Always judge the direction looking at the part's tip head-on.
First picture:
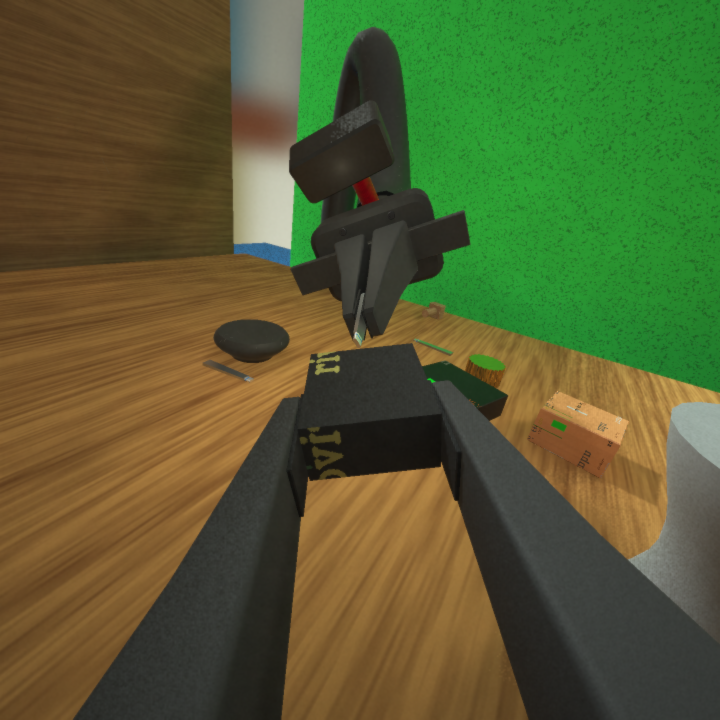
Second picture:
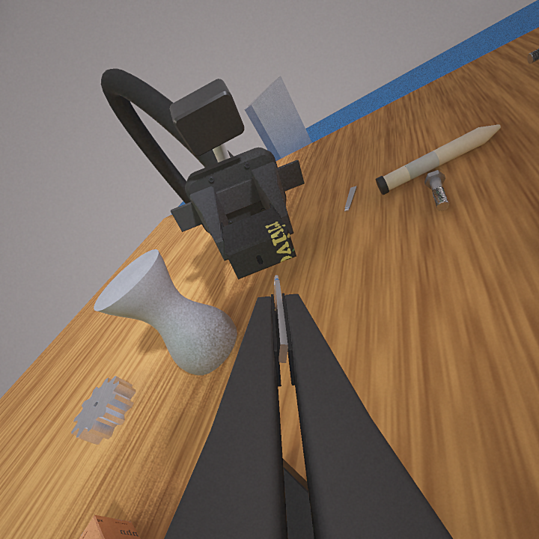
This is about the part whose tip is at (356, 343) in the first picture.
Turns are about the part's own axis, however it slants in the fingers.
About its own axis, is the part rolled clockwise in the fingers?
no
